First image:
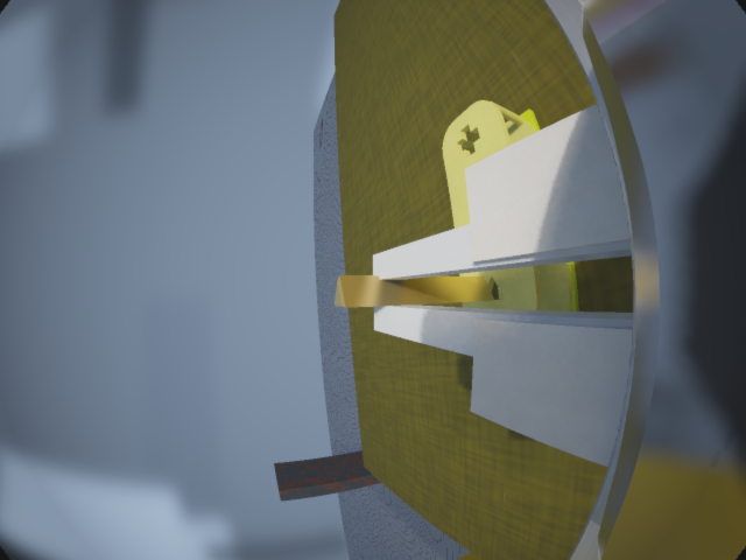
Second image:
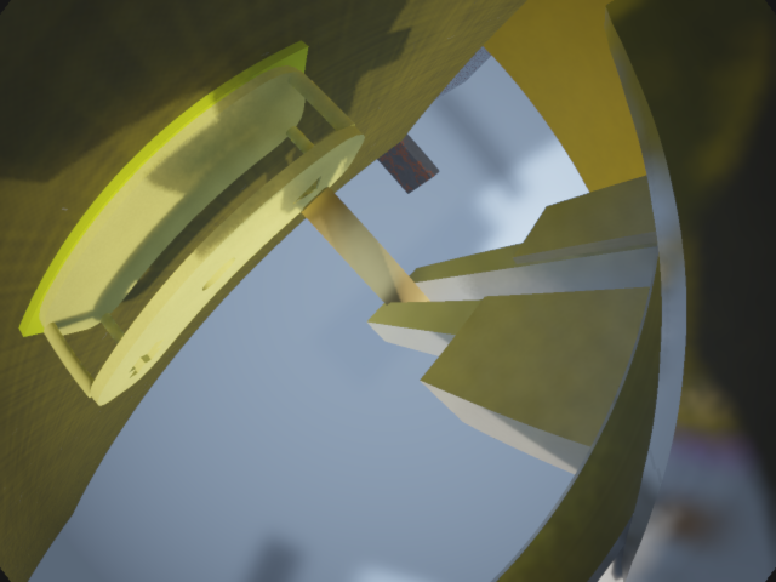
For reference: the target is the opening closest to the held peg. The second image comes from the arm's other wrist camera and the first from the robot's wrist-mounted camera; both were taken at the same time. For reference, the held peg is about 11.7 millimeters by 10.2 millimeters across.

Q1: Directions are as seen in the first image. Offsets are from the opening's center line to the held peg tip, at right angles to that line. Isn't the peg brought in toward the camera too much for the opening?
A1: No
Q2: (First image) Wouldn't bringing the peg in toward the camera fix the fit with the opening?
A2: Yes
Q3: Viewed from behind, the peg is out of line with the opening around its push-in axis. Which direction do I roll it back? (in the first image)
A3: Counterclockwise
